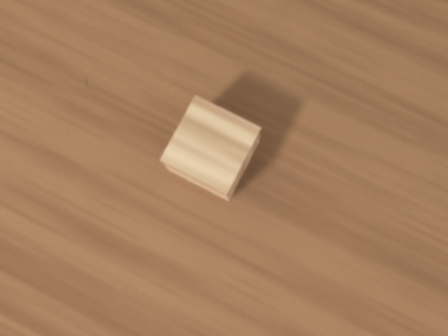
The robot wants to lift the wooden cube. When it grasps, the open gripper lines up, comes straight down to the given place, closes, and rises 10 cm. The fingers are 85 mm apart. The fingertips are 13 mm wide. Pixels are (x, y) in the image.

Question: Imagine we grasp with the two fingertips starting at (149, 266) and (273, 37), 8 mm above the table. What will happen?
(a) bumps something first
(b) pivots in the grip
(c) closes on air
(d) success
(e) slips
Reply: d
